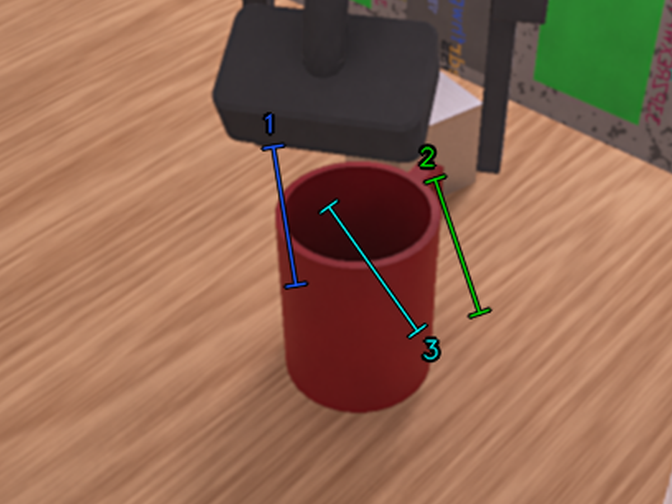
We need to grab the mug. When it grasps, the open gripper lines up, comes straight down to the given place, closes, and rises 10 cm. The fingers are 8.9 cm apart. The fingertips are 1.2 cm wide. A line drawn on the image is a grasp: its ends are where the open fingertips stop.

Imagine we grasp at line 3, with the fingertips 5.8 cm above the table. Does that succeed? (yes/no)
yes
